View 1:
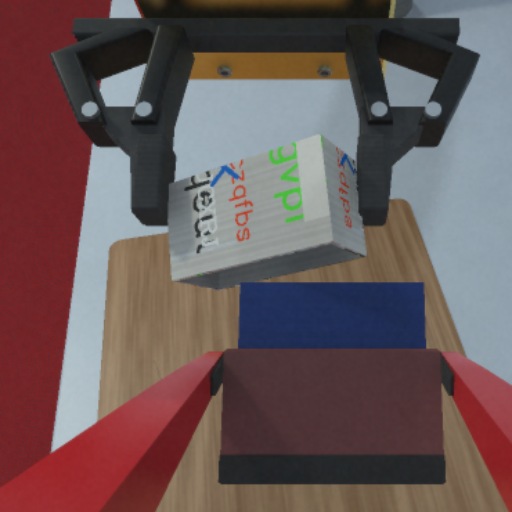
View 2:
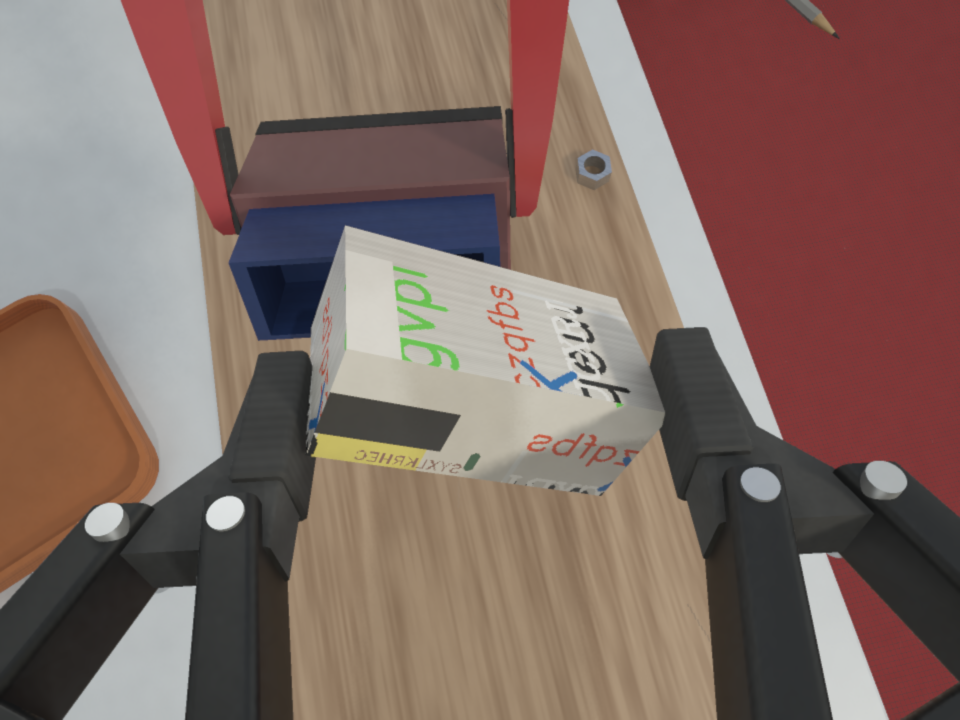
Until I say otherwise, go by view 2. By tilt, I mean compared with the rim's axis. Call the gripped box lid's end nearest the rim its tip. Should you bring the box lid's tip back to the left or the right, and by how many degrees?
The right, 6°
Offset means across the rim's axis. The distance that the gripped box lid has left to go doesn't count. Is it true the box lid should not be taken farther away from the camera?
No
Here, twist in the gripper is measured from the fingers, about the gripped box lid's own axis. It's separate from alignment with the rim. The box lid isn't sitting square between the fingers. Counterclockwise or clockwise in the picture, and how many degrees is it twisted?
Clockwise, 26°
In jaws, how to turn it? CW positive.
-26°
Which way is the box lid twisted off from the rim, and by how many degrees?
Clockwise, 26°
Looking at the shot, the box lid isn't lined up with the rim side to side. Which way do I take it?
Left
